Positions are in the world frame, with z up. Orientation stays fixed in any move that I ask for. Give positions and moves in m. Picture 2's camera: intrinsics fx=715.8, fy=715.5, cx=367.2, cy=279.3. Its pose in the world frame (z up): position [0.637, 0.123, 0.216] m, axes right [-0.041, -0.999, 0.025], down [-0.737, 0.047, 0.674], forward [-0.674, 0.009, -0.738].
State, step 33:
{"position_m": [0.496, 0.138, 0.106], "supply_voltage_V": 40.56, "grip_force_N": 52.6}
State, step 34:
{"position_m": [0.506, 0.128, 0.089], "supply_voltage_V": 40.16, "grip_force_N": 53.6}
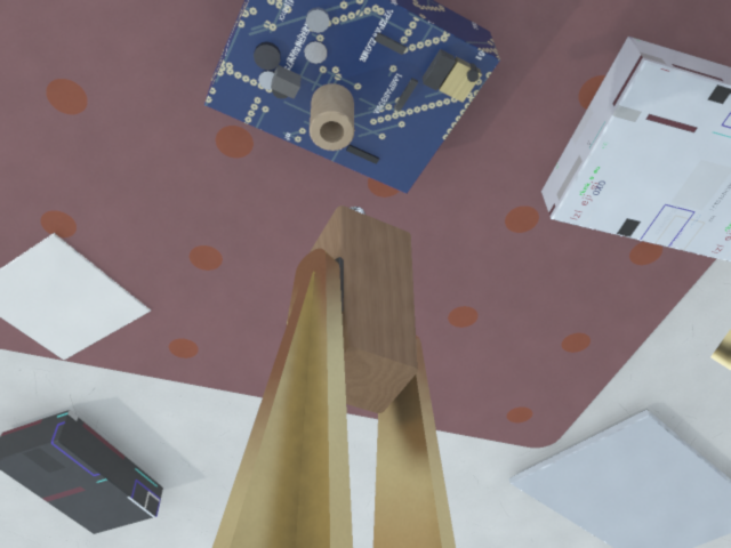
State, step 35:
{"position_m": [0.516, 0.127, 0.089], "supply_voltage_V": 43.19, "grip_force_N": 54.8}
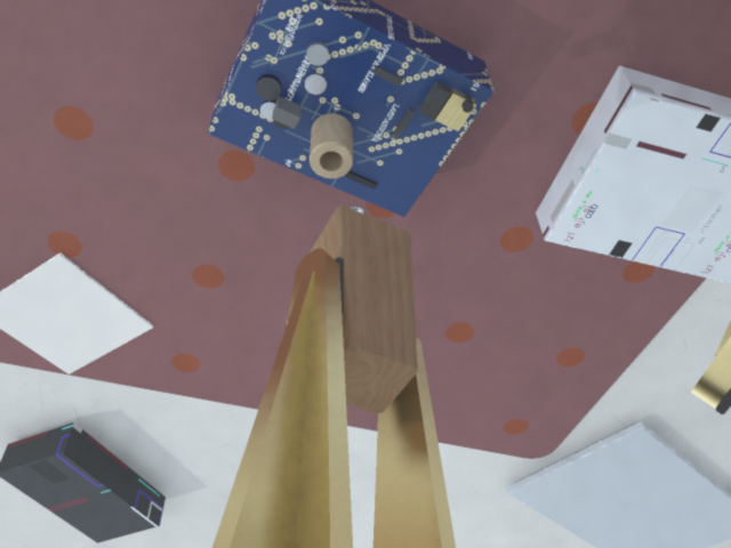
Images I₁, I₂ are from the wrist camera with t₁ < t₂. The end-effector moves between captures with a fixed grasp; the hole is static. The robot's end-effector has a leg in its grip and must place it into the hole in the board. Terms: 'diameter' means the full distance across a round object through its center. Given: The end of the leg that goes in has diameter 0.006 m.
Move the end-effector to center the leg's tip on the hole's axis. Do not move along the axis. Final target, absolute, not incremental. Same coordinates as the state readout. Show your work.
Now at [0.516, 0.127, 0.089]
Move by [0.007, 0.006, 0.000]
x: 0.516 + 0.007 = 0.523
y: 0.127 + 0.006 = 0.133
z: 0.089 + 0.000 = 0.089
=> [0.523, 0.133, 0.089]
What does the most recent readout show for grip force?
54.8 N
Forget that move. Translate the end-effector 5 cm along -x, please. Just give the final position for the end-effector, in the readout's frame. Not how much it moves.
[0.466, 0.127, 0.089]
